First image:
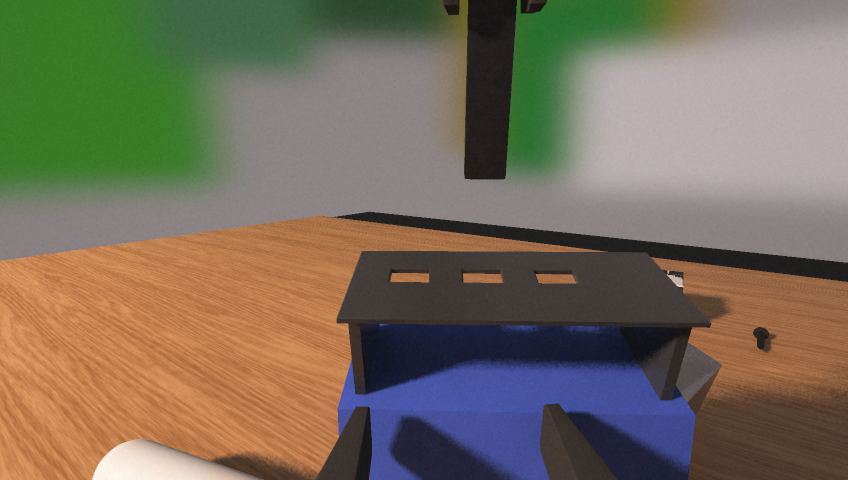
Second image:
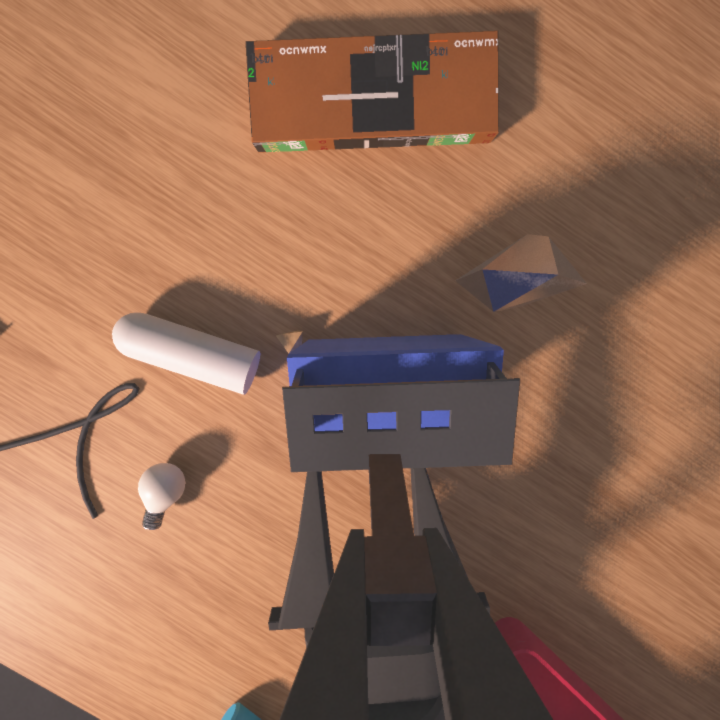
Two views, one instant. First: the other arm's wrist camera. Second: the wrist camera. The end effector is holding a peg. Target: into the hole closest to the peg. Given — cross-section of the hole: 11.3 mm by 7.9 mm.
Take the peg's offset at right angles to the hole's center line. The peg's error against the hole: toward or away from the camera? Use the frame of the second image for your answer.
Toward

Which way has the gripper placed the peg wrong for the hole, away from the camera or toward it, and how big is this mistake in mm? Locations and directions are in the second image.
Toward the camera, 0.8 mm.

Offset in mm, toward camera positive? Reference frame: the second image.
0.8 mm

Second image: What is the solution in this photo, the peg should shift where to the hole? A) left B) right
B

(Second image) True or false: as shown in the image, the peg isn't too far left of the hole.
False
